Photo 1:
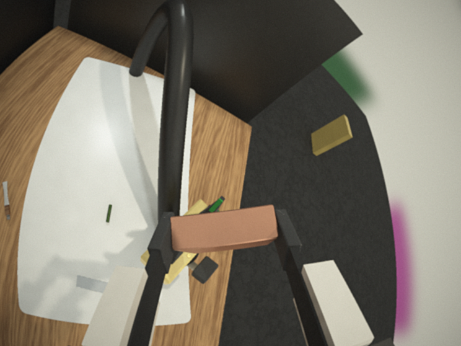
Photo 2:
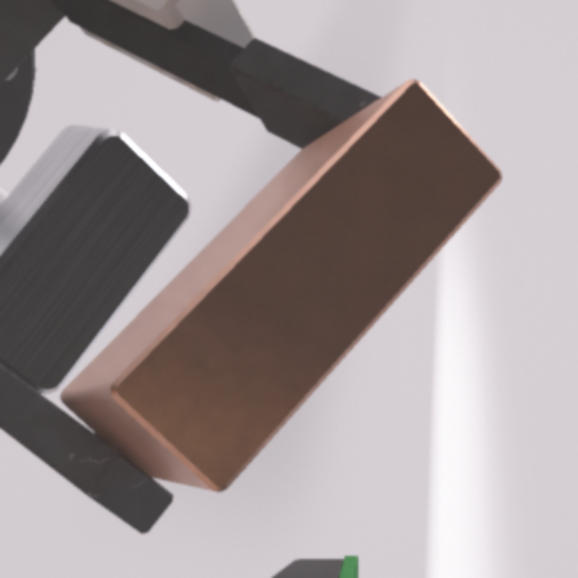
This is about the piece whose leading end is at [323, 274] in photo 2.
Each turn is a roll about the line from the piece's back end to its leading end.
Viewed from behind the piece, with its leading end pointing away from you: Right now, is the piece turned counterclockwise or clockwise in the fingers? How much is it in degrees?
counterclockwise, 5 deg
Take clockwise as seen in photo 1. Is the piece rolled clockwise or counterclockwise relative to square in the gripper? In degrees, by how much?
counterclockwise, 5 deg
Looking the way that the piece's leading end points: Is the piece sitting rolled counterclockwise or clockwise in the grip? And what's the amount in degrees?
counterclockwise, 5 deg
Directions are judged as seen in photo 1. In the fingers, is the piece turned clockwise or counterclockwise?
counterclockwise
